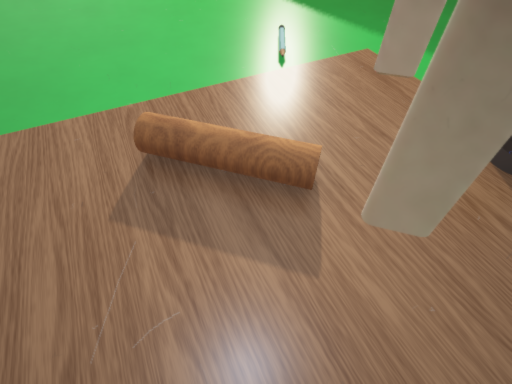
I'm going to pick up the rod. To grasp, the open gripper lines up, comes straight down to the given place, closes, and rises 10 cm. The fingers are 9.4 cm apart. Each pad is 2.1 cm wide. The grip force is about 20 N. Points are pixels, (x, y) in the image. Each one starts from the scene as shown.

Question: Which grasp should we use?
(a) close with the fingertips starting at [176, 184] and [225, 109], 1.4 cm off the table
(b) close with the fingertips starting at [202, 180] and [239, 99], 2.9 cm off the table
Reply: (a)

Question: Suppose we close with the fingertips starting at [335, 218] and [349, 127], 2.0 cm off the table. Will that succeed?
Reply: No

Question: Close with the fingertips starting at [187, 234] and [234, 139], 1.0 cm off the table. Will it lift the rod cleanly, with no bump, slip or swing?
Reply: Yes

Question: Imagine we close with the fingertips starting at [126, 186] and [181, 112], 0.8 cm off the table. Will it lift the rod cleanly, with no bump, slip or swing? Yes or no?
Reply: Yes

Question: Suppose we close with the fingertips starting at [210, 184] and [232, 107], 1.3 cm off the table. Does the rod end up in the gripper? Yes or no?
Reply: Yes

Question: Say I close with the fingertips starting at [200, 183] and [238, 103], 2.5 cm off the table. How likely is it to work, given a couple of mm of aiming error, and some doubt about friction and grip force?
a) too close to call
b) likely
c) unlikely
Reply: c
